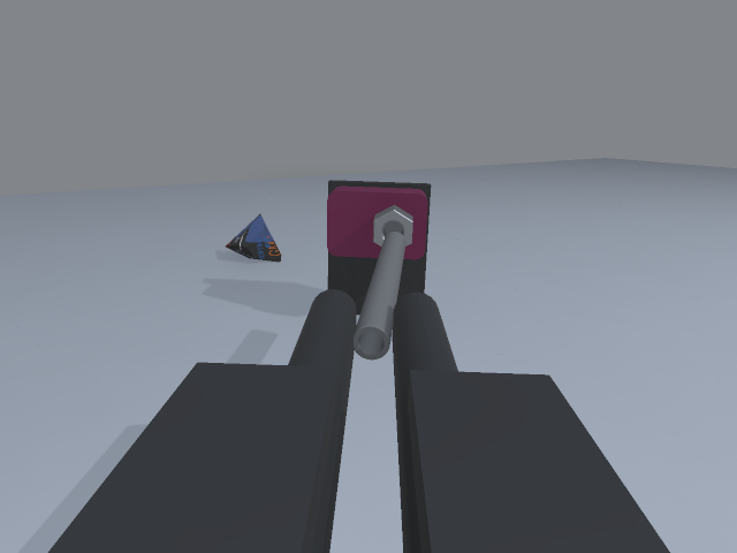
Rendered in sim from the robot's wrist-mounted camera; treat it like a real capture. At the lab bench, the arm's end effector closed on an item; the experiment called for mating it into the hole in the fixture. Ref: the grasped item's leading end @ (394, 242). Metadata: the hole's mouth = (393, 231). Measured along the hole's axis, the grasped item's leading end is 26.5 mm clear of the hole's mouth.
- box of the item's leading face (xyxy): [383, 231, 405, 252]
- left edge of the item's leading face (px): (383, 242)
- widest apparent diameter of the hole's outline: 21 px
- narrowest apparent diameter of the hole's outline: 20 px
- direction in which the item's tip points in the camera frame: [0.10, -0.32, 0.94]
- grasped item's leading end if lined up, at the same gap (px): (391, 245)
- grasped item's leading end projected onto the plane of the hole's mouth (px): (395, 228)

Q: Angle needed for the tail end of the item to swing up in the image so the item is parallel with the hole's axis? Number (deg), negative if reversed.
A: +1

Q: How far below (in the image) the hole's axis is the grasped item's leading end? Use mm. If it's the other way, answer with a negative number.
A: -1.5

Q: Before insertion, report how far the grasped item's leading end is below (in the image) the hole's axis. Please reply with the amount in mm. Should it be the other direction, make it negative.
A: -1.5

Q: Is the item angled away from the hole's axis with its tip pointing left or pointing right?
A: right

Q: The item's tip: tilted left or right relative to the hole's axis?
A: right
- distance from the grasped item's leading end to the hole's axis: 1.9 mm
